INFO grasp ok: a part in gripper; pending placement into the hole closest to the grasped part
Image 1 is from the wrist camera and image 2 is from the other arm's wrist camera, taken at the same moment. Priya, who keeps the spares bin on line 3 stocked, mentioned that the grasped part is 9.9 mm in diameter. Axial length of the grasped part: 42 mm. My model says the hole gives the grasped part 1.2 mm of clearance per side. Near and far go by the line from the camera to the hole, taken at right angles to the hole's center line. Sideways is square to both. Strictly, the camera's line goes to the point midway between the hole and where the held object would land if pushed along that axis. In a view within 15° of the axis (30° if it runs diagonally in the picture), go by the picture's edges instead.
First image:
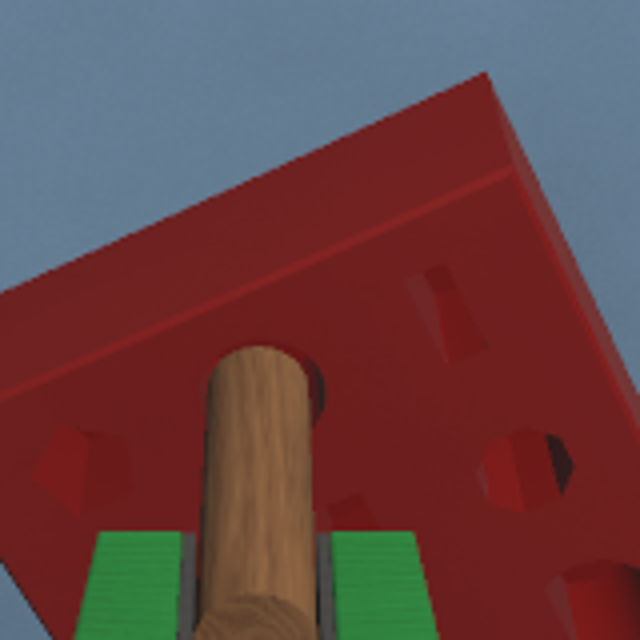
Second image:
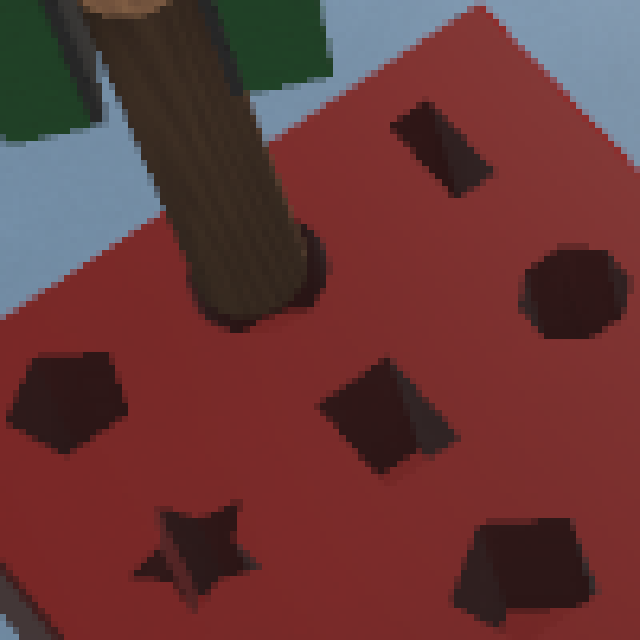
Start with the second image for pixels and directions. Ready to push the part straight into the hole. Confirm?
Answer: Yes. It's lined up and straight, so guide it straight in.
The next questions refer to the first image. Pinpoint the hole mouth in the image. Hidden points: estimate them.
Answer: (262, 395)
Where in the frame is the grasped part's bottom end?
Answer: (258, 391)
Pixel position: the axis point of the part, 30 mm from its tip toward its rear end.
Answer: (256, 563)
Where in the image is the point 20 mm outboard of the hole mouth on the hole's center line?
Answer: (263, 504)
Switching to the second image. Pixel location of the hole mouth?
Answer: (257, 273)
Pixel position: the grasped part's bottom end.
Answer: (251, 268)
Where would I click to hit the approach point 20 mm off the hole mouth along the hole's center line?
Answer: (205, 136)
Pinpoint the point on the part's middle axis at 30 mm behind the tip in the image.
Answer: (167, 57)
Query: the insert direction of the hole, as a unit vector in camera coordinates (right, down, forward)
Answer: [0.05, 0.43, 0.90]
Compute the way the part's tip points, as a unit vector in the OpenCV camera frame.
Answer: [0.06, 0.43, 0.90]
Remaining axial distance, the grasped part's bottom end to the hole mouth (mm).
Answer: 0.2 mm
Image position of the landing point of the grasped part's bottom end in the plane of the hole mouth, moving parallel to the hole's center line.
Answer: (251, 269)
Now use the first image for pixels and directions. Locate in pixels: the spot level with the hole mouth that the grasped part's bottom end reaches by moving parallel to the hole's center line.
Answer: (258, 390)
